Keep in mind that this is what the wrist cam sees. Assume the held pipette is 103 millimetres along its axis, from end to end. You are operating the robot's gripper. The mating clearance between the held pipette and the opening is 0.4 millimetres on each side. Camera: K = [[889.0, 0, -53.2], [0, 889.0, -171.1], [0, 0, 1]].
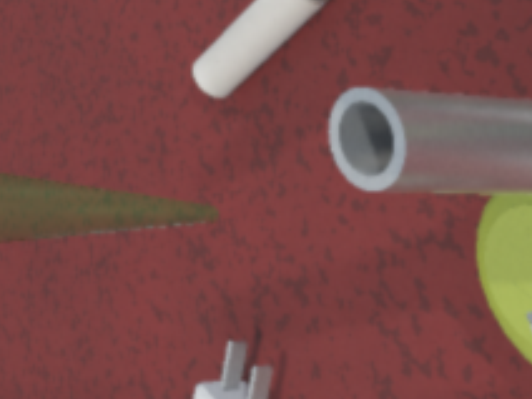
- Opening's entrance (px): (365, 138)
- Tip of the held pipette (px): (213, 213)
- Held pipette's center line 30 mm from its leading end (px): (9, 207)
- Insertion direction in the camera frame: [0.94, 0.15, 0.32]
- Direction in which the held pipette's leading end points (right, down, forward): [0.93, 0.17, 0.33]
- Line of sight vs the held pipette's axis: 53°
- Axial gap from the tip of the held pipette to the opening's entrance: 26.4 mm
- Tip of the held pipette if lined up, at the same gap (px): (212, 130)
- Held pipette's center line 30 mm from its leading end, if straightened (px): (7, 210)
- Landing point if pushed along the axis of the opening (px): (370, 216)
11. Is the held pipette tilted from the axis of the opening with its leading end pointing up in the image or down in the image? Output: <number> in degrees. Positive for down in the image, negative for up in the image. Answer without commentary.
1
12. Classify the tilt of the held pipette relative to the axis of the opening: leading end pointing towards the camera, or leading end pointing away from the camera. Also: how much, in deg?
Away, 1°
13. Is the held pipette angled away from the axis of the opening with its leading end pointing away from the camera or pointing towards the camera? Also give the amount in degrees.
Away, 1°
